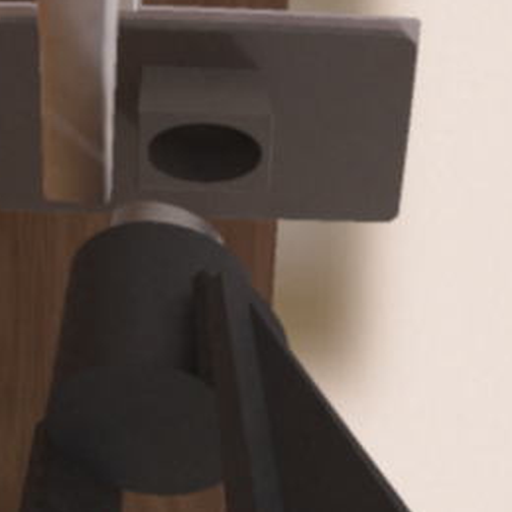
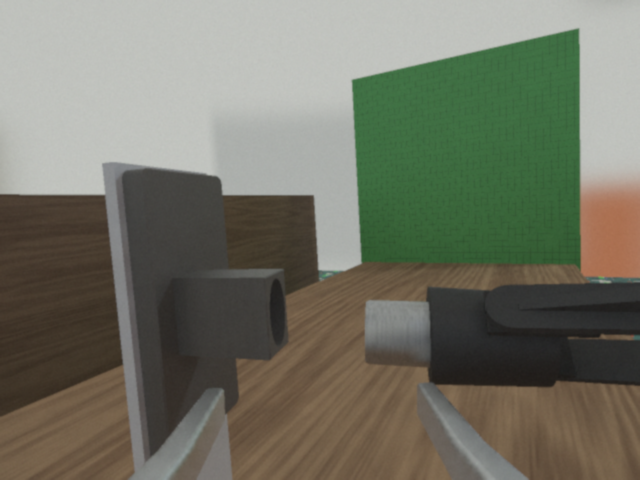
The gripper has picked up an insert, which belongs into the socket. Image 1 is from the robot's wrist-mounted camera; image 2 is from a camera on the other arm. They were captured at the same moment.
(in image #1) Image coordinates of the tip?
(168, 229)

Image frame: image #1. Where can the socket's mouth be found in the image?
(204, 153)

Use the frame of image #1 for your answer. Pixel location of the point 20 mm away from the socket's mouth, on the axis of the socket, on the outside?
(207, 191)

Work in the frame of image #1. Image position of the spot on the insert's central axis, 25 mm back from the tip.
(160, 310)

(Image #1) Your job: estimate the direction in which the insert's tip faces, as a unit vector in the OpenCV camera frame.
[0.06, -0.44, 0.90]

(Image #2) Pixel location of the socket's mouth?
(277, 312)

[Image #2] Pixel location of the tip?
(366, 331)

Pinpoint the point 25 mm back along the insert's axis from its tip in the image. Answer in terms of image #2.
(445, 334)

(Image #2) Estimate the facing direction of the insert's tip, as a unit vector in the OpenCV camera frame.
[-0.98, 0.00, 0.19]

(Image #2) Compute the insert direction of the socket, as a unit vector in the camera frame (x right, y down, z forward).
[-0.96, 0.03, 0.29]

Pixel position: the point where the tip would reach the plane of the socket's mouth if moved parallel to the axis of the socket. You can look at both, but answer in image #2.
(283, 328)

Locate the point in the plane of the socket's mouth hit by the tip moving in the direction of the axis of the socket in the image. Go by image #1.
(169, 169)

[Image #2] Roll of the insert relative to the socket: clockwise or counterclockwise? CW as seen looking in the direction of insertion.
clockwise

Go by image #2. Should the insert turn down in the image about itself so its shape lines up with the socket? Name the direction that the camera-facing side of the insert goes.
yes

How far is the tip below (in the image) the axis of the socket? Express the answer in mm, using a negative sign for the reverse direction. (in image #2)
+5.4

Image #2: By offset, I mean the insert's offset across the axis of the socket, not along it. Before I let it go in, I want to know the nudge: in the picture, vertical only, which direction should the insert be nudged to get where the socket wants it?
Up

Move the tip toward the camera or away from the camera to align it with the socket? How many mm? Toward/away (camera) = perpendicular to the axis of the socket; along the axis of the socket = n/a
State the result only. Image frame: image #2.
5.5 mm toward

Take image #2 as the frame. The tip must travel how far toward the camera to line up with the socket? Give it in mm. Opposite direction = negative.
+5.5

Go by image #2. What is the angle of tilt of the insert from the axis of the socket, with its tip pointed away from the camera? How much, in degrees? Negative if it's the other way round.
-6

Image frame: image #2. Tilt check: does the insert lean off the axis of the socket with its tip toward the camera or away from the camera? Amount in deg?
6° toward

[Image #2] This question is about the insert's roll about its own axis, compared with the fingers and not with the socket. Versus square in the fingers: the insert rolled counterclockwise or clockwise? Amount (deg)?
26° counterclockwise

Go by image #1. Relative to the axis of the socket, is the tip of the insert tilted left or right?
right
